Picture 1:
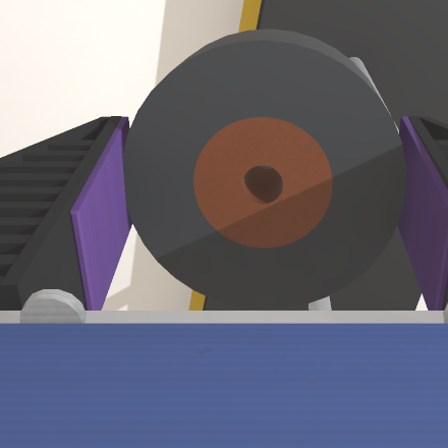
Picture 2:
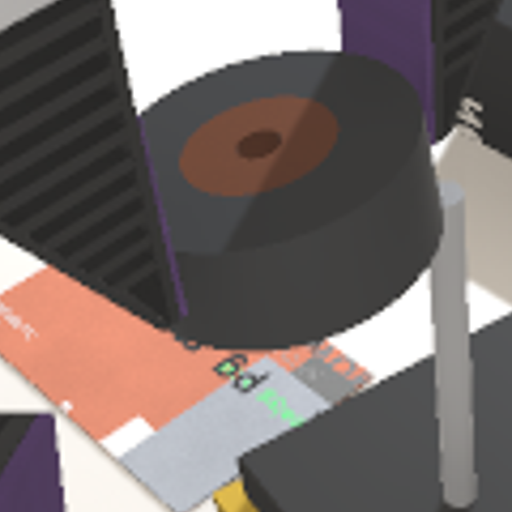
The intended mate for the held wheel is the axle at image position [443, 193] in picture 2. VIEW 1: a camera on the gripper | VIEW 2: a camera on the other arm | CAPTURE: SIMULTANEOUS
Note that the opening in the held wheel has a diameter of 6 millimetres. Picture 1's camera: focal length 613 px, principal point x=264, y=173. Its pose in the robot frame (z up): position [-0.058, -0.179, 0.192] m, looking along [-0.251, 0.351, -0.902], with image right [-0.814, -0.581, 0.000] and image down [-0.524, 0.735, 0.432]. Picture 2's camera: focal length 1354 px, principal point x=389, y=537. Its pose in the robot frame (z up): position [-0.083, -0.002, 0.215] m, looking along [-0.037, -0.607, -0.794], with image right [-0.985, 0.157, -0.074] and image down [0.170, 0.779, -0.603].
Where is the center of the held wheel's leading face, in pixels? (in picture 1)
x=268, y=152

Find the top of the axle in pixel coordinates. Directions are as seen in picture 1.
x=401, y=170

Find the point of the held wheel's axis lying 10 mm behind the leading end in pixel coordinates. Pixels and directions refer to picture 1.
x=265, y=171

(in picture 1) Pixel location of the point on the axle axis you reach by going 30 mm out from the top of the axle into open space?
x=446, y=264

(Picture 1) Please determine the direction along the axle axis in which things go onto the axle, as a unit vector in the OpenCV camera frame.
[0.00, -0.43, 0.90]

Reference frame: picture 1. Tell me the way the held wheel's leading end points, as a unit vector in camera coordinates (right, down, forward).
[0.06, -0.32, 0.95]

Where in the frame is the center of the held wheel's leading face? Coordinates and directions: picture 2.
x=291, y=248

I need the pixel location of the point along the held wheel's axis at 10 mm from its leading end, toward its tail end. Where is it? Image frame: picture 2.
x=271, y=186

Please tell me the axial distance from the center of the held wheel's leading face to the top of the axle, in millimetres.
3

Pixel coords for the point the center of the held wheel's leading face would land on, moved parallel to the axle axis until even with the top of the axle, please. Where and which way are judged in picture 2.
x=294, y=266

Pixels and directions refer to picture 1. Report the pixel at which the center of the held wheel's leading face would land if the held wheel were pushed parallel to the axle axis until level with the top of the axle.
x=268, y=145

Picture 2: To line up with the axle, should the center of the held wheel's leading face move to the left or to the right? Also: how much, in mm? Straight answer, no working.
22 mm right

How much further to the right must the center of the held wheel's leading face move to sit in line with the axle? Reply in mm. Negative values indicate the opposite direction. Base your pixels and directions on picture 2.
22

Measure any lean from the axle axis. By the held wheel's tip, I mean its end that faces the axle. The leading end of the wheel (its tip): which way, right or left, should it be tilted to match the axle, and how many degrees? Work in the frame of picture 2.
Left, 7°

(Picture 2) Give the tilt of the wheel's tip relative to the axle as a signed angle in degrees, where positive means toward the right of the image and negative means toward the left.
+7°

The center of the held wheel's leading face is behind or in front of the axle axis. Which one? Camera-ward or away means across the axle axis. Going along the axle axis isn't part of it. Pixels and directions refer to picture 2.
In front

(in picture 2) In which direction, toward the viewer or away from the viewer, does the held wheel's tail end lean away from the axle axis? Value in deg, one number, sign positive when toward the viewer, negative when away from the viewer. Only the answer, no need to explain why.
-3

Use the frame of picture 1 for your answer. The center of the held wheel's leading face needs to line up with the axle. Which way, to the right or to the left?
Right
